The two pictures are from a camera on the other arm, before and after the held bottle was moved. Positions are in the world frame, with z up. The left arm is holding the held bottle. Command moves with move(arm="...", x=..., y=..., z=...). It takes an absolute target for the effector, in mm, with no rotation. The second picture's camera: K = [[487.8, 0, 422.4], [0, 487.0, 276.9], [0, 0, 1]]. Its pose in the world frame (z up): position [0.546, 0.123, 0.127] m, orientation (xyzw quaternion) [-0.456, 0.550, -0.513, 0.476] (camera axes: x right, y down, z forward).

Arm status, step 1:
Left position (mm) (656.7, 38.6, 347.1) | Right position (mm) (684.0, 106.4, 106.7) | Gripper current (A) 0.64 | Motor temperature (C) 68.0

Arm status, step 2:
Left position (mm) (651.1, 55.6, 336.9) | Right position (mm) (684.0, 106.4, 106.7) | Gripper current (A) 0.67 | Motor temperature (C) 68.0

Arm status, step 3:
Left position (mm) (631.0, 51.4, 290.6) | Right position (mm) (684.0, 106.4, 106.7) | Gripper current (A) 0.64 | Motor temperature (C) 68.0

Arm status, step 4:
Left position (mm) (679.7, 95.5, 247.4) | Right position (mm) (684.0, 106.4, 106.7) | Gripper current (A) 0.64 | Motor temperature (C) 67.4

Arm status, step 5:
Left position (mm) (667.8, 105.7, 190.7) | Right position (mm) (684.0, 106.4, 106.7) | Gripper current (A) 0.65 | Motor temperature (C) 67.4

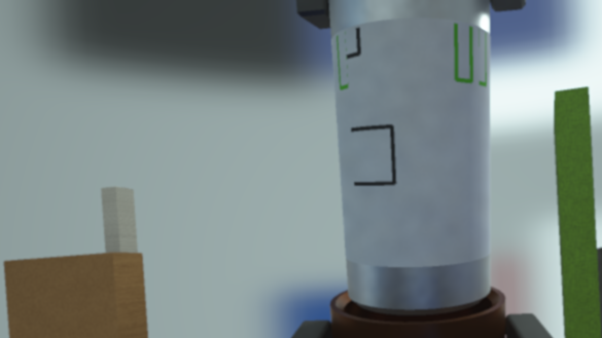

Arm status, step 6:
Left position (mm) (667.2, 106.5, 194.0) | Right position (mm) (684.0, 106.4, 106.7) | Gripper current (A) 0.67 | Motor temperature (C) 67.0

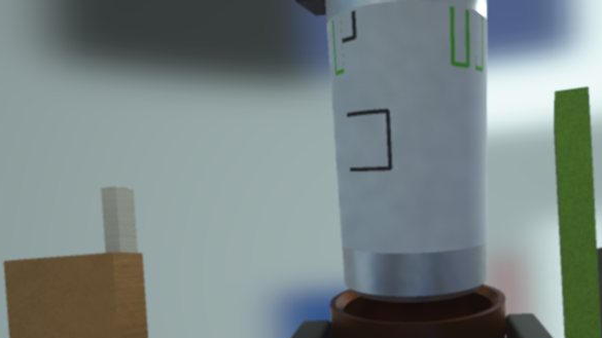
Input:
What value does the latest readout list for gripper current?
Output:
0.67 A
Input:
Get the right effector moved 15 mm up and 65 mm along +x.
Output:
move(arm="right", x=749.0, y=106.4, z=121.7)
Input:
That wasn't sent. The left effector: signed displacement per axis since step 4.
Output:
(-12.5, 11.0, -53.4)
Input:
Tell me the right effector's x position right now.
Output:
684.0 mm
